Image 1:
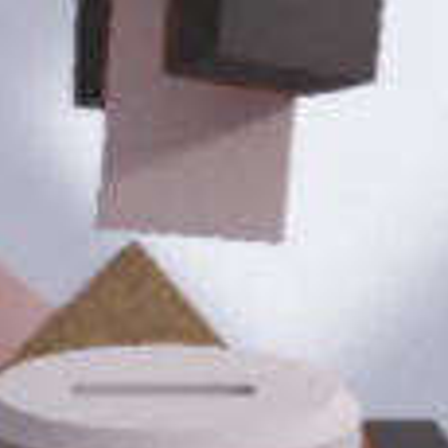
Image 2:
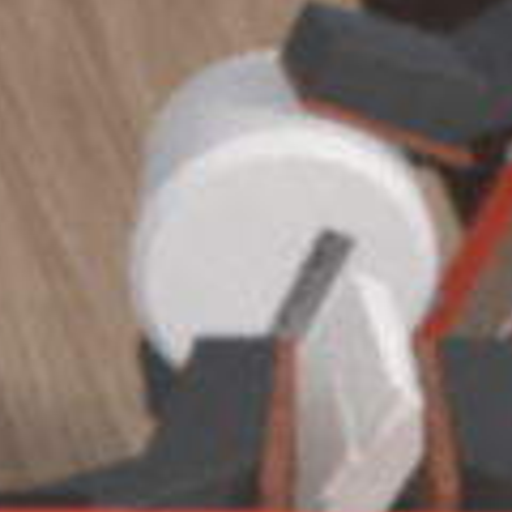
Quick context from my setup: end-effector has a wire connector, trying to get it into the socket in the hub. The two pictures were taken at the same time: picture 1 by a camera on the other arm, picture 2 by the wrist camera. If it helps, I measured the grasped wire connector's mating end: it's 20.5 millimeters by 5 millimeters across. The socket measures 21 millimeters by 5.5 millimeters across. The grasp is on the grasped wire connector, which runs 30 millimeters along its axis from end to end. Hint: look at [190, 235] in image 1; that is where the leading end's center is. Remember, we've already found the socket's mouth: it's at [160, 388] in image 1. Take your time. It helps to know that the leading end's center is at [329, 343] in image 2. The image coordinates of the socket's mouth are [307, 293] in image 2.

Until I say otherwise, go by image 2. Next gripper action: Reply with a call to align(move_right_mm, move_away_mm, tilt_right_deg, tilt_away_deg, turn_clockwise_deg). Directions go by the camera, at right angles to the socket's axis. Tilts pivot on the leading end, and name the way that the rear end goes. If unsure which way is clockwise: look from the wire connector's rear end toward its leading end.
align(-1.8, 2.7, -3, 4, -5)
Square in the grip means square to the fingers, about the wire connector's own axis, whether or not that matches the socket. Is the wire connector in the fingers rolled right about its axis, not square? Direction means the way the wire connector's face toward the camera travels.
yes
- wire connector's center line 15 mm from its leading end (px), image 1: [201, 98]
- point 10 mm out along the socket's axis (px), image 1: [160, 299]
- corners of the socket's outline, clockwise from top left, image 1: [67, 382], [252, 382], [258, 395], [63, 395]
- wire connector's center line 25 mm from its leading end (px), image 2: [360, 463]
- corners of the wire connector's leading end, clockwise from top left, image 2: [353, 269], [387, 285], [305, 414], [271, 400]
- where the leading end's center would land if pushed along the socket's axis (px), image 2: [317, 274]
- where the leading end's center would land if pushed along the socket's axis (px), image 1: [189, 388]
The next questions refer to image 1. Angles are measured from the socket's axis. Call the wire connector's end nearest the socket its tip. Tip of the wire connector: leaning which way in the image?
Left
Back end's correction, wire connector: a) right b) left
b
